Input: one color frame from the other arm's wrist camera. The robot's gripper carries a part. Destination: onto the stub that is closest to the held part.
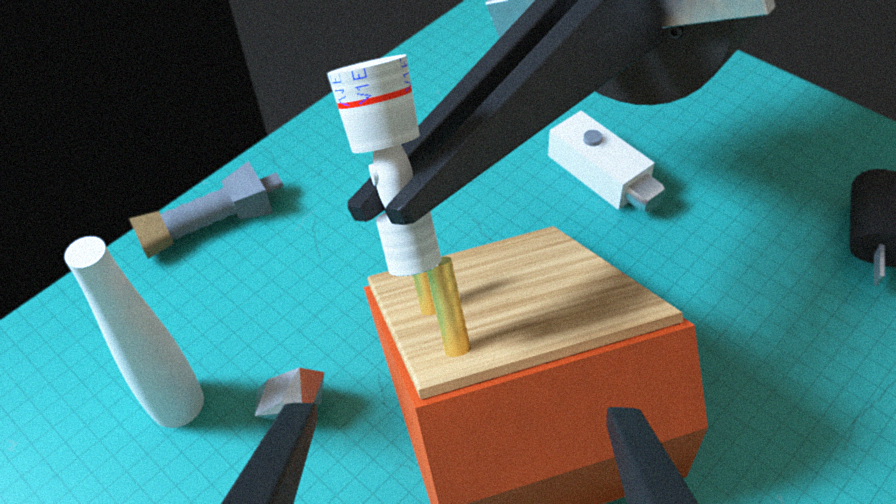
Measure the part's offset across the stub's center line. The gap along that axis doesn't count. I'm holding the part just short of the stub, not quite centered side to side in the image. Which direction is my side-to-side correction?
Rightward.
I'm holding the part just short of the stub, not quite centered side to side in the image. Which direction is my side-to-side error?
Leftward.
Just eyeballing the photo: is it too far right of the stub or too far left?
It's too far left.
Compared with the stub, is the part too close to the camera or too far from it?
Too close
